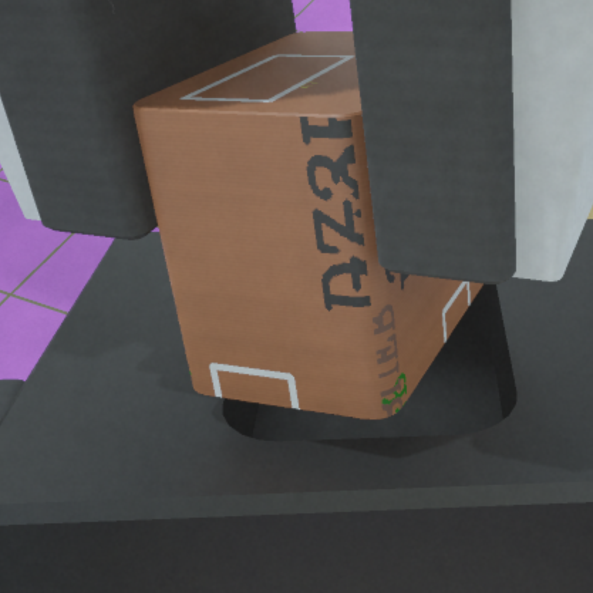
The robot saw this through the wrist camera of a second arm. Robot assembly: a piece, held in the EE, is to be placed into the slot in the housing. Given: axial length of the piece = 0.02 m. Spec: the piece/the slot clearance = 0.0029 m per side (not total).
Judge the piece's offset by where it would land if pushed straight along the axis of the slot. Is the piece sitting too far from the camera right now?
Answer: No

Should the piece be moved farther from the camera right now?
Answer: Yes

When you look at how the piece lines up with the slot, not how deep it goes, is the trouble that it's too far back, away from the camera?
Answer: No

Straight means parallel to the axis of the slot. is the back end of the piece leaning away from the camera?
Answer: yes

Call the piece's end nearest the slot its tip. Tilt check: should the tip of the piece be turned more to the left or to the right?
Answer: left

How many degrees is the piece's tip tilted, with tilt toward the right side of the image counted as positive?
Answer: 2.4°

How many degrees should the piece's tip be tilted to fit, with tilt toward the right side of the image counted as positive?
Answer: -2.4°

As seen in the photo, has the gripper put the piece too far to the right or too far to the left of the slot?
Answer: It has put it too far to the left.

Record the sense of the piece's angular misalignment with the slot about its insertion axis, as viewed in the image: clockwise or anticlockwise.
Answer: clockwise
